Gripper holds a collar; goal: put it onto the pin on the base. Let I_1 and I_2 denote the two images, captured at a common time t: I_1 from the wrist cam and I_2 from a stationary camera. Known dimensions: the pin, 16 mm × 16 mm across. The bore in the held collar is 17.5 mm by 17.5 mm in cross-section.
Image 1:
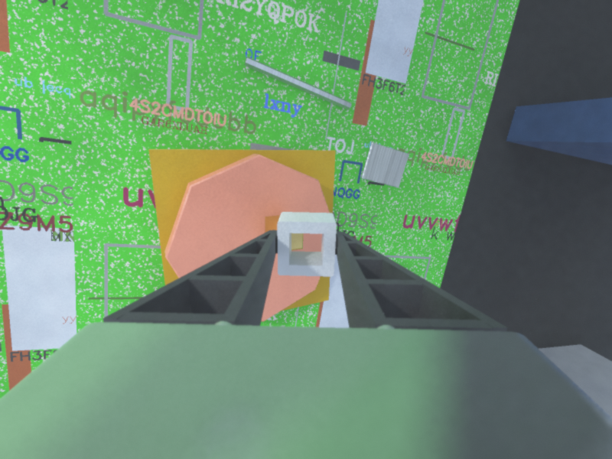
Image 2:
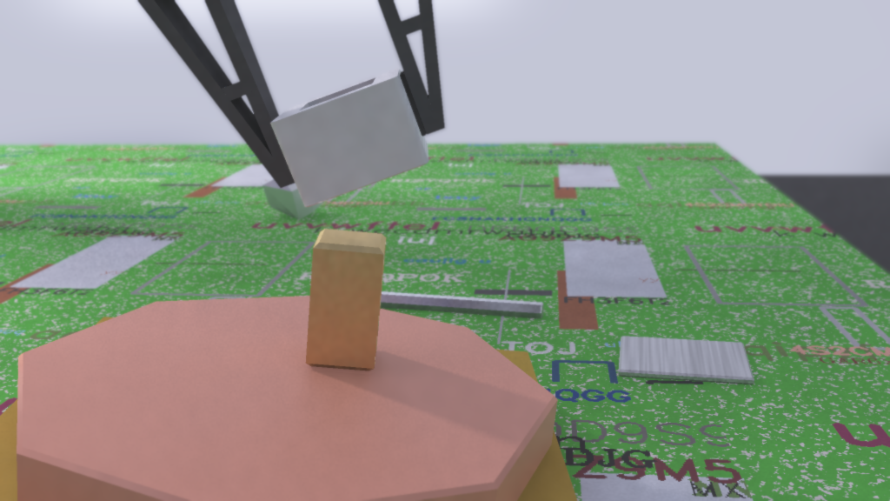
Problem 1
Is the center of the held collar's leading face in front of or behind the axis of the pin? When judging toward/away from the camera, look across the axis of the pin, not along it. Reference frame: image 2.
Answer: behind
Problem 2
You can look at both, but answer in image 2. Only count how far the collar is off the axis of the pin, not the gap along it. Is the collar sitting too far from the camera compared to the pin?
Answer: Yes
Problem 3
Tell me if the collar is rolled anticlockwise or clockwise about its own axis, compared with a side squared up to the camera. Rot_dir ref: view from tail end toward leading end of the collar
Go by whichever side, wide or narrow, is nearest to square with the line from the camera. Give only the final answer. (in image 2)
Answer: clockwise
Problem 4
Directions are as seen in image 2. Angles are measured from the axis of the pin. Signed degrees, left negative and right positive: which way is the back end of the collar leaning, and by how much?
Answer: -25°
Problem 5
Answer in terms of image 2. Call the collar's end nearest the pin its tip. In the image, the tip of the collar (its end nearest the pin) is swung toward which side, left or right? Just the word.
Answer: right
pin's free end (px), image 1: [292, 238]
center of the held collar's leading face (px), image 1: [306, 237]
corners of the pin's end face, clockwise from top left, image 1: [281, 229], [302, 227], [302, 247], [281, 250]
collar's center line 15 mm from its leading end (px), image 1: [306, 246]
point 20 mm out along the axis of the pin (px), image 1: [305, 249]
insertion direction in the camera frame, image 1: [-0.42, -0.26, 0.87]
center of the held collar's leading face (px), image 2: [369, 174]
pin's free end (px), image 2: [351, 237]
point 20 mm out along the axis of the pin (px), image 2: [357, 153]
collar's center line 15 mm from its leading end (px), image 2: [346, 114]
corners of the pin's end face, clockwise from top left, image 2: [325, 228], [381, 233], [379, 247], [319, 242]
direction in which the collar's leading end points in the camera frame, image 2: [0.34, 0.91, 0.26]
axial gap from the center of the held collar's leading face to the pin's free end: 14.6 mm
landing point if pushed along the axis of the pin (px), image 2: [365, 234]
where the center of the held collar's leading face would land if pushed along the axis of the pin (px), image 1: [296, 230]
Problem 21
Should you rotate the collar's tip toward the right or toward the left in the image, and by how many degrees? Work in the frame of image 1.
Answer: Toward the left, 25°
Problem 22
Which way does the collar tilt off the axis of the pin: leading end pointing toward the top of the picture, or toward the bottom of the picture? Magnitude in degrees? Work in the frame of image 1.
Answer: 0°
